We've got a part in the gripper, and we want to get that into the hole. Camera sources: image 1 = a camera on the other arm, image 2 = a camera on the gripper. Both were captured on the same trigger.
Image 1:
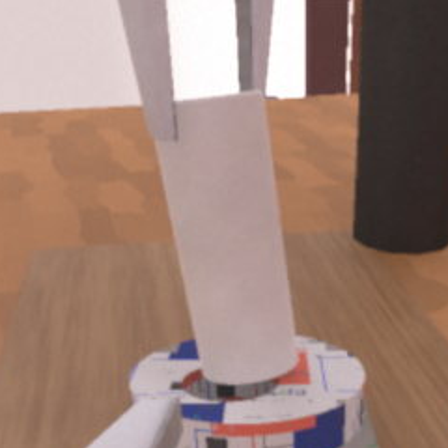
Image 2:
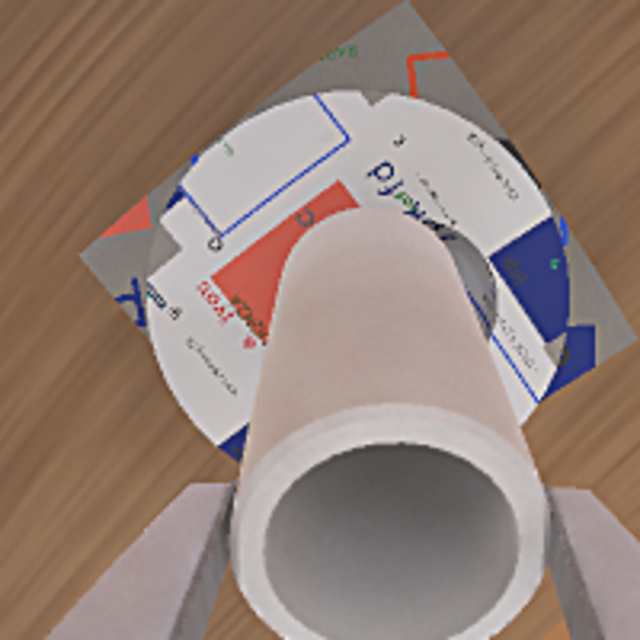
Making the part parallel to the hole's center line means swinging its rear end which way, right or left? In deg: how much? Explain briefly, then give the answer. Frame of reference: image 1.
Leading end at [250, 365]
50 mm back along its center line: [228, 234]
If it were straight, that would be at [245, 233]
The difference has a component of 16.8 px left
At about 2.81 px/mm, that's 16.8 / 2.81 = 6.0 mm
Its rear end leans asin(6.0 / 50) = 7° that way, so its leading end points right
=> 7 degrees right

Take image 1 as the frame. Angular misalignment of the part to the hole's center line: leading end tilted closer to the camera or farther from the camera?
closer

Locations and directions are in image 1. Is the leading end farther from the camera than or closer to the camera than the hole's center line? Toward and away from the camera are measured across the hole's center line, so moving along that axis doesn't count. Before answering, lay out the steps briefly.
Image 1: leading end at [250, 365], hole at [230, 381]
Image 2: leading end at [369, 293], hole at [410, 304]
Let g be the gap along the axis, d the offset away from image 1's camera, and s the offset to the right in image 1
s ≈ 8.1 mm
In image 1 it looks 6.1 mm out along the axis: 0.92 g + 0.39 d - 0.01 s = 6.1
In image 2 it looks -8.4 mm across the axis (right is positive): -0.83 d - 0.56 s = -8.4
Solving: g = 4.7 mm, d = 4.7 mm
=> farther
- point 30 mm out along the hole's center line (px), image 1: [226, 306]
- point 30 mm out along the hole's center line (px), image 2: [413, 340]
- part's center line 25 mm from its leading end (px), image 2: [373, 336]
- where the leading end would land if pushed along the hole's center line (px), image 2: [370, 289]
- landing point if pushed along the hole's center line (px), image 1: [251, 375]
